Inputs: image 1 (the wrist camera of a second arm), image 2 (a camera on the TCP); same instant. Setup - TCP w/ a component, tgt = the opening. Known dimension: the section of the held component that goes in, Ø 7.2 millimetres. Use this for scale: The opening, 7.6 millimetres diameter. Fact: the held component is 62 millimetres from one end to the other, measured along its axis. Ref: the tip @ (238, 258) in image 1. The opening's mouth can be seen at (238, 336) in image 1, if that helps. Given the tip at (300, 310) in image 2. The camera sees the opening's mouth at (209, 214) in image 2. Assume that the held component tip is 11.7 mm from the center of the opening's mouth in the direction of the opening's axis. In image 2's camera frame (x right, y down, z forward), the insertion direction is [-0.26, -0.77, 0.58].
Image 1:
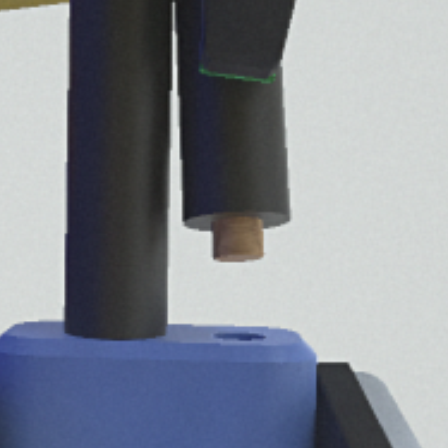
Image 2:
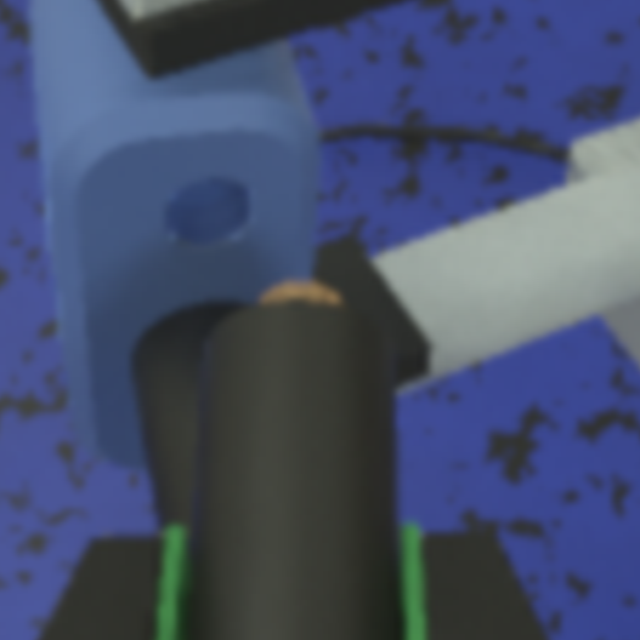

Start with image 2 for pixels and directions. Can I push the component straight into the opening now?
No. Tilt the component's rear end 13° to the right, pivoting on its tip. Move the component 5.3 mm to the left and 1.6 mm nearer to the camera. Then guide it straight in.
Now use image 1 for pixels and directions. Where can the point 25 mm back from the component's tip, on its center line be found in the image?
(230, 88)
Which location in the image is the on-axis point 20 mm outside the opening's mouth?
(241, 199)
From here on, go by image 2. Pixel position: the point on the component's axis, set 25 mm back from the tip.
(295, 584)
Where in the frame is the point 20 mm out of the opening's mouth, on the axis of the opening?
(251, 392)
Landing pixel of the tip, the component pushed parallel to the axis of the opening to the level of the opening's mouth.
(273, 211)
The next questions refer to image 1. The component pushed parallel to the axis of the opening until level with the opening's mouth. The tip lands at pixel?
(236, 341)
